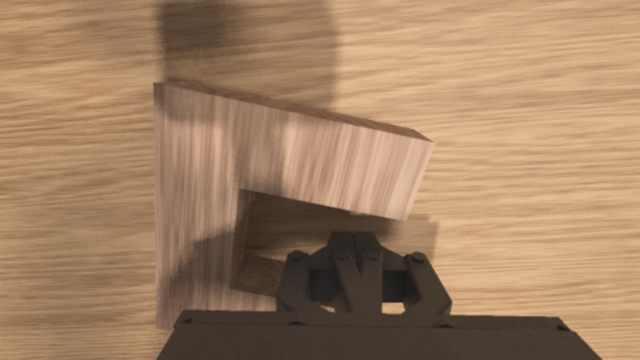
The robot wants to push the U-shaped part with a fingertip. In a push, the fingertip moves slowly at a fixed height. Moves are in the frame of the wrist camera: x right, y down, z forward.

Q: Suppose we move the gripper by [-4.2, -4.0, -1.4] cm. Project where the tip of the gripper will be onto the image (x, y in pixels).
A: [241, 144]

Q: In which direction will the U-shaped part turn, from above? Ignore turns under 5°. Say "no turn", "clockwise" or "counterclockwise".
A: counterclockwise
